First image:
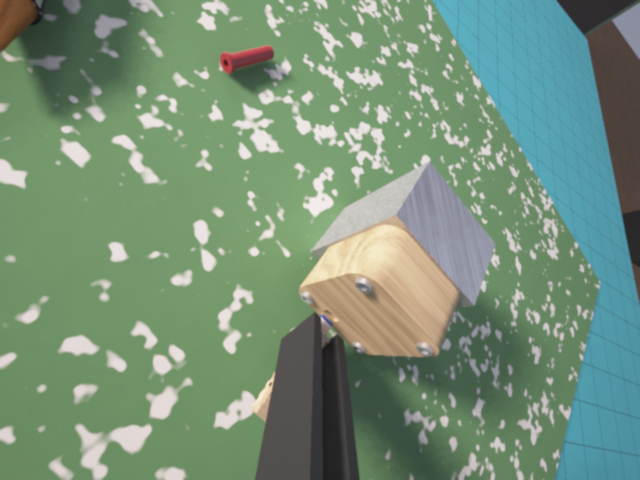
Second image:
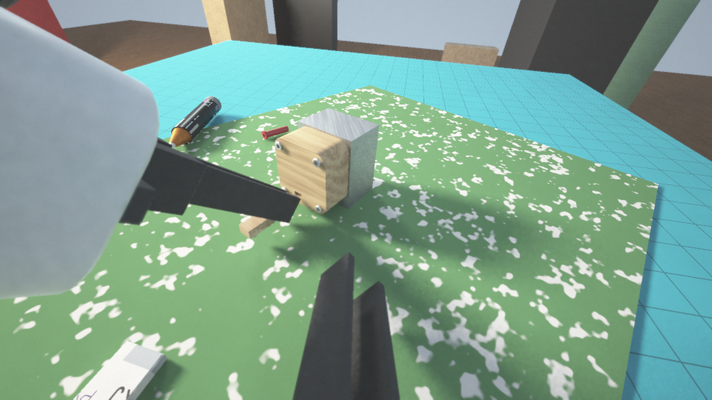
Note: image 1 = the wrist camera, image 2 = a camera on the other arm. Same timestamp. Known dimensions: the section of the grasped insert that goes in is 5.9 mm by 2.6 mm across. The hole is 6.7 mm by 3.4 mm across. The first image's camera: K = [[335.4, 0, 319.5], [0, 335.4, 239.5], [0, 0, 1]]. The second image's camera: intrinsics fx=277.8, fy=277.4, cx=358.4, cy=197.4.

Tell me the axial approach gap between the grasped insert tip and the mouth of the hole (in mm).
1.7 mm
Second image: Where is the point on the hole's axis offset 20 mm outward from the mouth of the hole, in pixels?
[275, 209]
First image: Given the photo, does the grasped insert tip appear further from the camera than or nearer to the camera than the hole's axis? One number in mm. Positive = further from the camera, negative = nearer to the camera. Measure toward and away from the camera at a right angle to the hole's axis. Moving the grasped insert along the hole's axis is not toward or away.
+1.4
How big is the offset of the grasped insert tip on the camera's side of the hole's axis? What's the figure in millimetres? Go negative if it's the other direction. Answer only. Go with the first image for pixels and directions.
-1.4
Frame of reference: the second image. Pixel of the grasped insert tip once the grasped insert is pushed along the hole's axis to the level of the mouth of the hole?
[298, 196]
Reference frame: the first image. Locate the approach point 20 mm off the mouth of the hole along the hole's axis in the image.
[304, 358]
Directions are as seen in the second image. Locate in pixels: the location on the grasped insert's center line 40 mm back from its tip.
[247, 230]
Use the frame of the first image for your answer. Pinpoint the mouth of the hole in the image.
[331, 315]
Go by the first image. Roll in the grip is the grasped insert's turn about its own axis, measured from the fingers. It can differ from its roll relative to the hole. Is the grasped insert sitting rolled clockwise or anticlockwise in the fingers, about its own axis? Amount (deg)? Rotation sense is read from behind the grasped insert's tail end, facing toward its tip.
Can't tell exactly from this view: probably between 23° clockwise and 5° anticlockwise. I'd look again from closer, or from another side.
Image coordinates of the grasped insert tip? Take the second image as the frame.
[296, 197]
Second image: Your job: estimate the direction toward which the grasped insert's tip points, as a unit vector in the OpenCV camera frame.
[0.58, -0.48, 0.66]
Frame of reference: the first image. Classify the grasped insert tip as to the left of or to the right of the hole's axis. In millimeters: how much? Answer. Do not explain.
left, 0.6 mm
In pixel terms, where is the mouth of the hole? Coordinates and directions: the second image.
[298, 194]
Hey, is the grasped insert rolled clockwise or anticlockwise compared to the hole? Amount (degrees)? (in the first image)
Unclear from this view: somewhere between 12° clockwise and 17° anticlockwise. A closer look or another angle would help.
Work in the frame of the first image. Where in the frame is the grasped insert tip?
[327, 319]
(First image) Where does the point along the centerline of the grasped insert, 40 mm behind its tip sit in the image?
[266, 413]
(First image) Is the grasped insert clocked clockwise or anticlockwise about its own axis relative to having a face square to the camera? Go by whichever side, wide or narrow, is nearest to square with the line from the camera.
clockwise
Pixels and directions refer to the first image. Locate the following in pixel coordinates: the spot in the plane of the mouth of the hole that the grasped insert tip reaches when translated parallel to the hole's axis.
[329, 316]
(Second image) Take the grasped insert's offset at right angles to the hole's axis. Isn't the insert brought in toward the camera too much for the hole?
No
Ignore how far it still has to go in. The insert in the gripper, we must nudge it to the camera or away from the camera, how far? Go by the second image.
To the camera, 1.1 mm.
